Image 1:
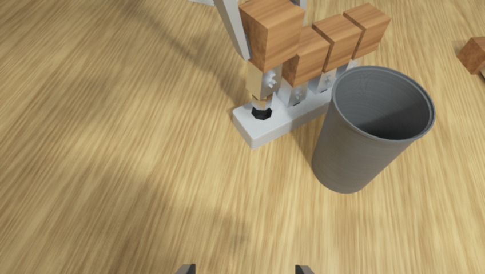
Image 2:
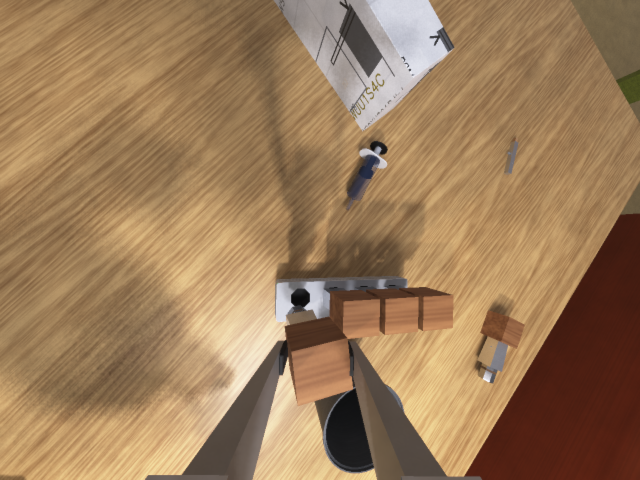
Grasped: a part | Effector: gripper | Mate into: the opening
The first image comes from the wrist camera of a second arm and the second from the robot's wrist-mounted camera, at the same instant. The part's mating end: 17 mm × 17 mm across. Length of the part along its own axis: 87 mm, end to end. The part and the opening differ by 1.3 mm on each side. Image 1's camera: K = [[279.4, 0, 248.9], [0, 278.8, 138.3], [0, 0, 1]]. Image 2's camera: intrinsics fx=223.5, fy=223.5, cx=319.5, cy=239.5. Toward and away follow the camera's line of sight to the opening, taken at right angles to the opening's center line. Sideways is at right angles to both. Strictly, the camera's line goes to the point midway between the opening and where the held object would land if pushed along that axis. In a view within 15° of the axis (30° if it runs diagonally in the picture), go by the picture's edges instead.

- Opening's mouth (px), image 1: [261, 111]
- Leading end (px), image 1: [261, 102]
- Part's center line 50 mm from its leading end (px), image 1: [266, 57]
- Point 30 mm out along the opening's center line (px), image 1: [264, 90]
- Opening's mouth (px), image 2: [300, 298]
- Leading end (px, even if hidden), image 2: [296, 314]
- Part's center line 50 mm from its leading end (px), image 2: [308, 339]
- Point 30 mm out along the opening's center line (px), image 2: [306, 306]
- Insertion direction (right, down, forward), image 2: [-0.26, 0.00, 0.97]
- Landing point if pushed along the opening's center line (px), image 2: [292, 306]
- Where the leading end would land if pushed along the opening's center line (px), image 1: [259, 120]

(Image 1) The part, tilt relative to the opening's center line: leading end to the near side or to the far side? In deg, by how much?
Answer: 0°

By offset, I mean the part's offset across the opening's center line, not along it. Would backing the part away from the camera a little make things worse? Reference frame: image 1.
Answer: No

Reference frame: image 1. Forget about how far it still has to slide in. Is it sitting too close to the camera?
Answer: Yes

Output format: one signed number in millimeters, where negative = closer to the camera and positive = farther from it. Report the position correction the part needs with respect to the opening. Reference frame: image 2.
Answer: -3.3

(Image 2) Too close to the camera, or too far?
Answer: Too far.
